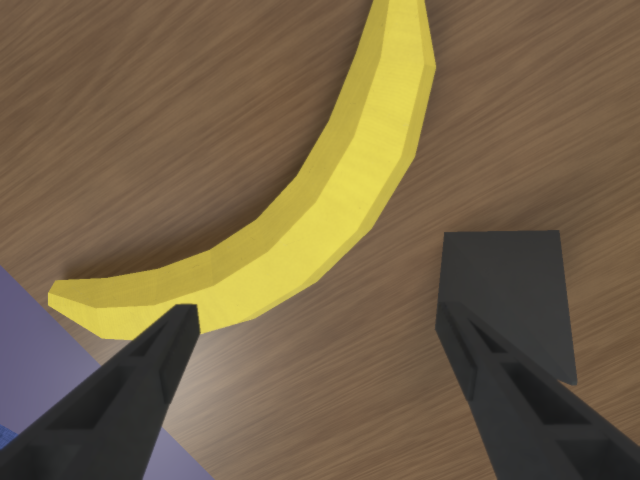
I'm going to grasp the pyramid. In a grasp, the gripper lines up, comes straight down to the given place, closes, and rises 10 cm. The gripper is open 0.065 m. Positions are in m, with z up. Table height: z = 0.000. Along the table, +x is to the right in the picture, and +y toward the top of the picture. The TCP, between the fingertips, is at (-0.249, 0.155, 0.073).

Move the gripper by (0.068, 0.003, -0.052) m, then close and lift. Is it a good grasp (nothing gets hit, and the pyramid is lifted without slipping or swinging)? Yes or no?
No

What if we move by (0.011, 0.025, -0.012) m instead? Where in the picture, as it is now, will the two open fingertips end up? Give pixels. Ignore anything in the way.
(238, 217) and (472, 216)

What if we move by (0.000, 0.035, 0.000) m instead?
(184, 195) and (450, 193)
